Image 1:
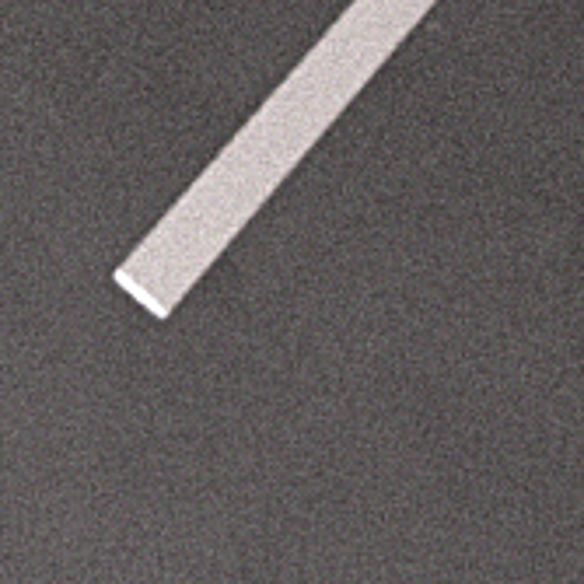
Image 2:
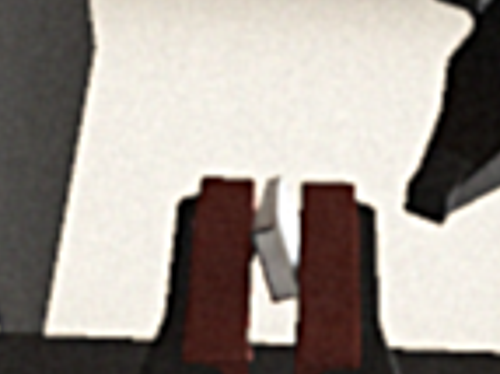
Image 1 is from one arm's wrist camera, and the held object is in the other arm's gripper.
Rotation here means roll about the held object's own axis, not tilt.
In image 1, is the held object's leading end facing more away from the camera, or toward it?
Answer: Toward
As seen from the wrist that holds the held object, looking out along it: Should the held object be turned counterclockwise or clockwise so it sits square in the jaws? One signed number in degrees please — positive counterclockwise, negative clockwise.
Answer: -19
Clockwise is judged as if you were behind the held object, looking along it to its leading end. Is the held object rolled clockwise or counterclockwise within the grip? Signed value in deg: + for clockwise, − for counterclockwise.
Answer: -19
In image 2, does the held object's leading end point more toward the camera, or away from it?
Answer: Away
